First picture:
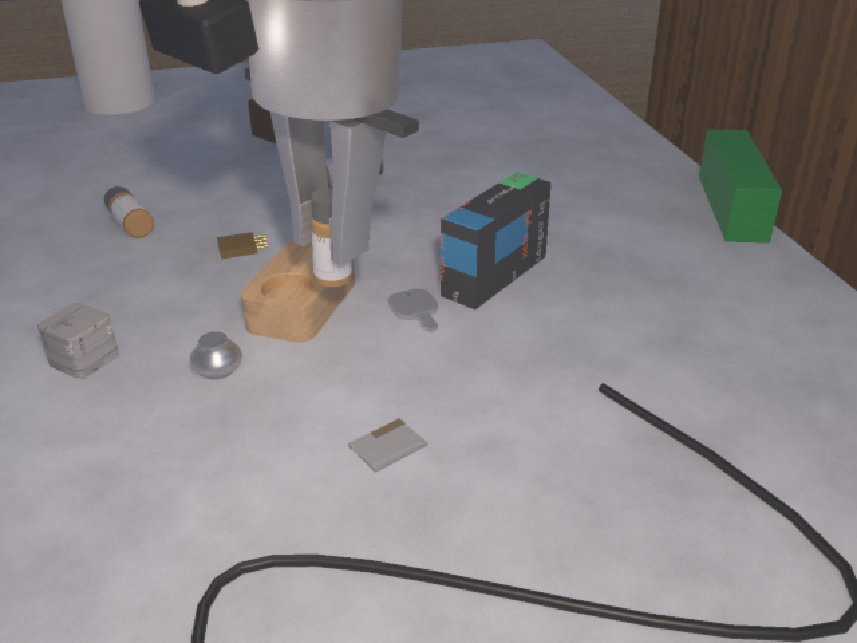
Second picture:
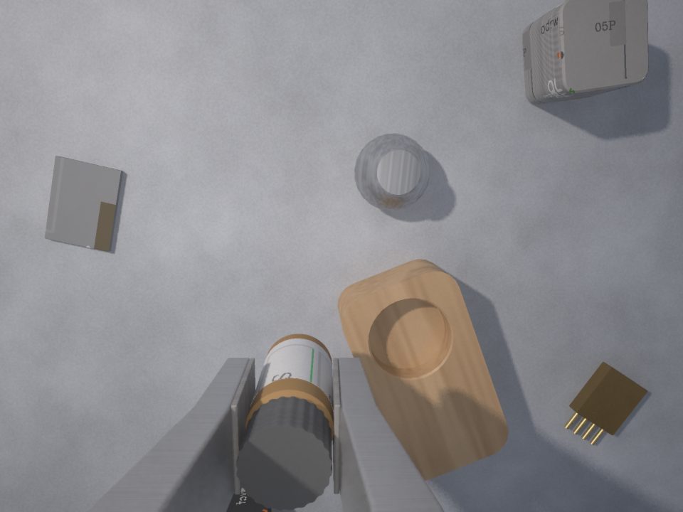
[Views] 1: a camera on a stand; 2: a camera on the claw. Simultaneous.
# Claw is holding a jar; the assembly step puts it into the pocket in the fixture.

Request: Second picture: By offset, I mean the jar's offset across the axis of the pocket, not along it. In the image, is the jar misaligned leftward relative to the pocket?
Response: Yes
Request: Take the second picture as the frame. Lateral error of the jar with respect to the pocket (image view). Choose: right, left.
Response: Left
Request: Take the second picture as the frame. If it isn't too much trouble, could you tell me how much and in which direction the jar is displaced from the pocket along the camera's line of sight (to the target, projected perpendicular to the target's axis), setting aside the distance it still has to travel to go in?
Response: 12.2 mm toward the camera
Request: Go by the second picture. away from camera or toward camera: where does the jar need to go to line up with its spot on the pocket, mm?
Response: away from camera, 12.2 mm
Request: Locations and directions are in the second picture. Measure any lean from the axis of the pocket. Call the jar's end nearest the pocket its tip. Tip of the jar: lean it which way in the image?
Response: Left
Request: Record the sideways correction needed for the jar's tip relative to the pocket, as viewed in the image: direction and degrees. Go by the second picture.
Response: Left, 3°
